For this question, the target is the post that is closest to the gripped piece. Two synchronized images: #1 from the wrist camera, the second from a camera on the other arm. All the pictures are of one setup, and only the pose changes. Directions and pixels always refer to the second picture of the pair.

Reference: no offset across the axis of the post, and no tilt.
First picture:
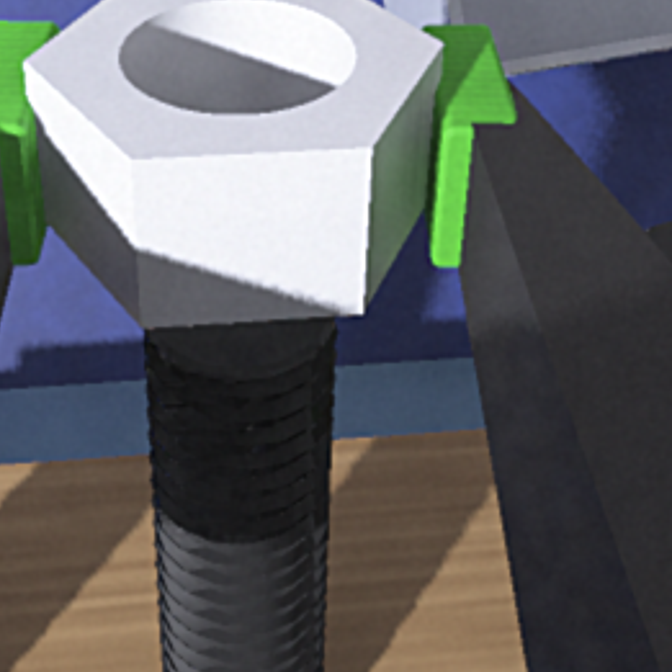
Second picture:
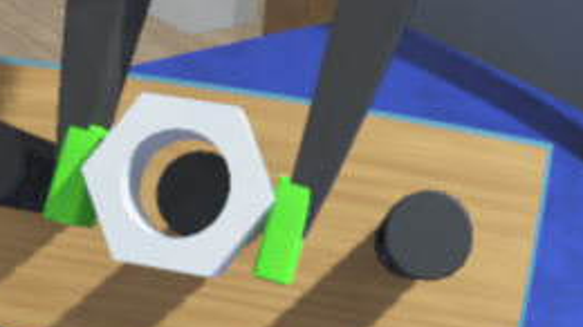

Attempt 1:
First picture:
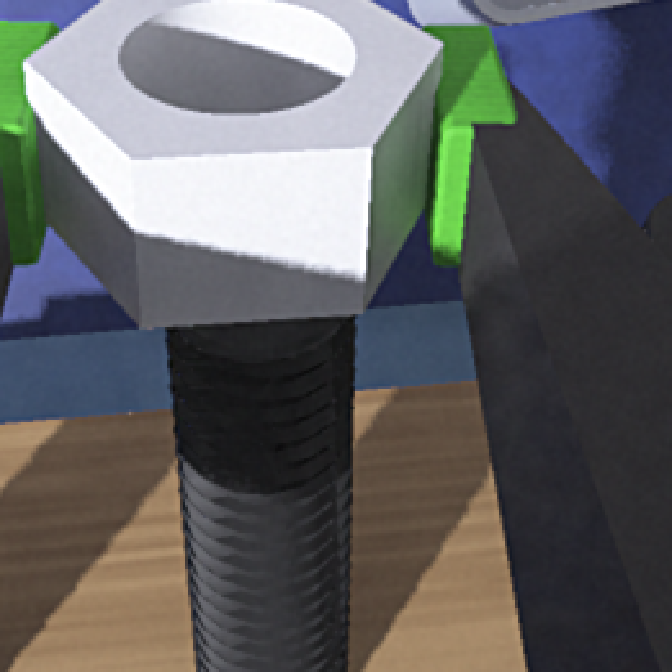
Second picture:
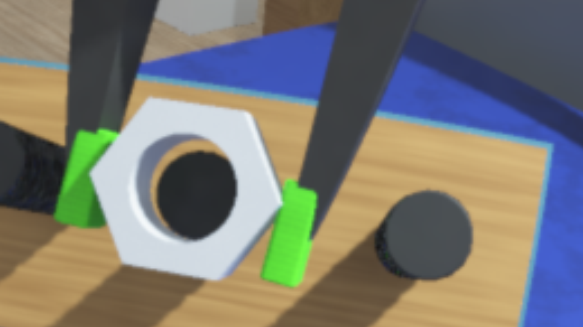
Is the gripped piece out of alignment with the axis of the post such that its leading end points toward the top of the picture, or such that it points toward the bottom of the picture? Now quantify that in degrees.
3.1 deg up
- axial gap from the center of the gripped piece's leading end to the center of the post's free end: 10 mm
